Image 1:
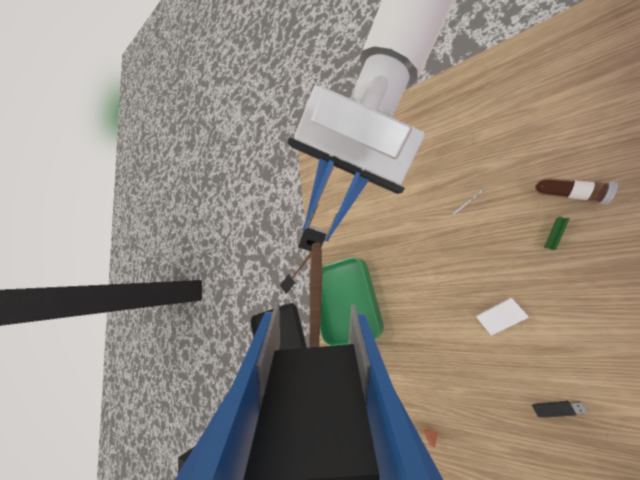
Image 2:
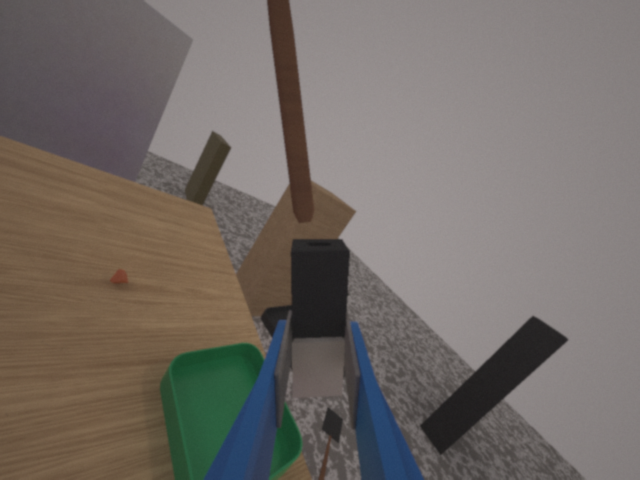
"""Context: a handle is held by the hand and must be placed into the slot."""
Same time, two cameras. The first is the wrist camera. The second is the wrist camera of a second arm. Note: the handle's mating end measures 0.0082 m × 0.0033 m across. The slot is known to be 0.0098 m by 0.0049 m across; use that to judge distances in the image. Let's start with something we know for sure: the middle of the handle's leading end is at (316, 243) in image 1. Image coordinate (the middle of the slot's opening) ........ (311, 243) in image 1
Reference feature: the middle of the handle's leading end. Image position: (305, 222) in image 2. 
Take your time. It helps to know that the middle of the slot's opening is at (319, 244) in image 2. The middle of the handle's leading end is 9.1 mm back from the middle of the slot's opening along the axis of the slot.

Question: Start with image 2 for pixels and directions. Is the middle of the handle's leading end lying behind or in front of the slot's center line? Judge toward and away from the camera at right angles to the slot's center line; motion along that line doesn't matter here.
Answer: in front
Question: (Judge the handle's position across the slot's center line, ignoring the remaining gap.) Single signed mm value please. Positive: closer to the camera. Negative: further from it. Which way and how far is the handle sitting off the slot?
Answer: 3.2
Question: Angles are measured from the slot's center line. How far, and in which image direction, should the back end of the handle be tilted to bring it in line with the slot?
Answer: 7° to the right
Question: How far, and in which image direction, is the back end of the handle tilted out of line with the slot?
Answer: 7° to the left
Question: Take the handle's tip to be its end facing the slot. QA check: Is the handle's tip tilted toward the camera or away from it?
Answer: The tip is tilted 7° toward the camera.
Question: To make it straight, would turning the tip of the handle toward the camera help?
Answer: No
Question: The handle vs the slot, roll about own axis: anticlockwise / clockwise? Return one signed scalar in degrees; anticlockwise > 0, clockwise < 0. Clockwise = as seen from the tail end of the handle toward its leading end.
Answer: 24
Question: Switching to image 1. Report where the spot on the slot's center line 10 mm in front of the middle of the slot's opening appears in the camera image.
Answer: (310, 244)
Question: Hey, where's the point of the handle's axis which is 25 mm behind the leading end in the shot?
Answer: (316, 253)
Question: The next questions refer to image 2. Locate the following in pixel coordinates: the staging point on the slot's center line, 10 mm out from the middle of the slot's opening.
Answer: (319, 218)
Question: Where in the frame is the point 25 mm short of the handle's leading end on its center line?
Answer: (296, 150)
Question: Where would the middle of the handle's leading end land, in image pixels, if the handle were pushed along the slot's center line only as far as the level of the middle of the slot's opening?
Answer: (305, 246)
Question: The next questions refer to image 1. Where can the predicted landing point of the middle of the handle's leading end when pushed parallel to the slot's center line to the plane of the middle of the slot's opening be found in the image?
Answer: (317, 242)
